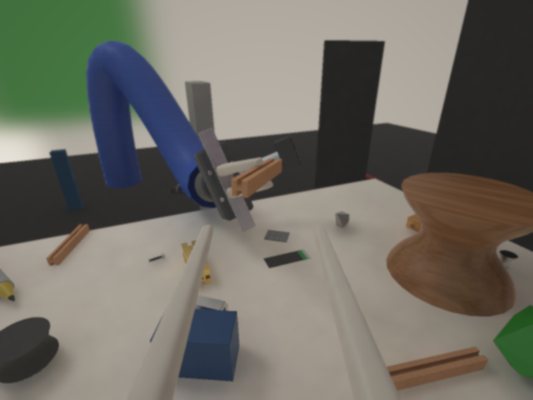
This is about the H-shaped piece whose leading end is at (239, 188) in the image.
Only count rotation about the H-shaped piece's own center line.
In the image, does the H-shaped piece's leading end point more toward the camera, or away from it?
Toward
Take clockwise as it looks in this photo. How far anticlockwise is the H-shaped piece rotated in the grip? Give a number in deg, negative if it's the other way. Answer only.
-25.8
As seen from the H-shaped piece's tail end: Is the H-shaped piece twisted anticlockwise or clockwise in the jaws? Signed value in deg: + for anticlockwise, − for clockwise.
25.8
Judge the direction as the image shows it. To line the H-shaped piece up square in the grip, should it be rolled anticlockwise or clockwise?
Anticlockwise
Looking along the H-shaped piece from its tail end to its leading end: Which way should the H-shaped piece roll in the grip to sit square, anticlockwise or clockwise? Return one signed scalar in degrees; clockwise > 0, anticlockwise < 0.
25.8
